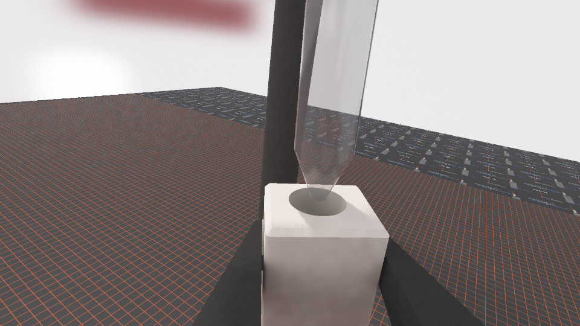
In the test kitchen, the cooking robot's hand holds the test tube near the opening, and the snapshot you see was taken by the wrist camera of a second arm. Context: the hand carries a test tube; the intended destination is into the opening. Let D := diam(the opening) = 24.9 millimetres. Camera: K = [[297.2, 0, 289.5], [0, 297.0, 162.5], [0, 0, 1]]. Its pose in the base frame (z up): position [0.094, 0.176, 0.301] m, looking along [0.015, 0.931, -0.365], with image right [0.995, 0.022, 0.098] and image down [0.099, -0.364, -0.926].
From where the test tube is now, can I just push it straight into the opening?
Yes. It's lined up and straight, so slide it straight in.

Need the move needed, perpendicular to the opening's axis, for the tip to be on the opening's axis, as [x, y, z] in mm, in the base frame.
[-0.2, -0.1, 0.0]

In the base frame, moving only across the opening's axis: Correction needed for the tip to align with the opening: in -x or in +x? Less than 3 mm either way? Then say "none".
none

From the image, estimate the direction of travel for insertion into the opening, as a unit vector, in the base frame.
[0.03, 0.01, -1.00]
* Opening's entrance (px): (317, 200)
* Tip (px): (318, 198)
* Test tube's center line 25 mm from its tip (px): (324, 142)
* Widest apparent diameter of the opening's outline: 58 px
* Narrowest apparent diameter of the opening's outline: 28 px
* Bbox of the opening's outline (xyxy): [288, 187, 346, 216]
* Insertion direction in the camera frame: [-0.07, 0.93, 0.37]
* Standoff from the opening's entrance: 1 mm
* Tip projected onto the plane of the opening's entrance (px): (317, 200)
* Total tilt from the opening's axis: 0°
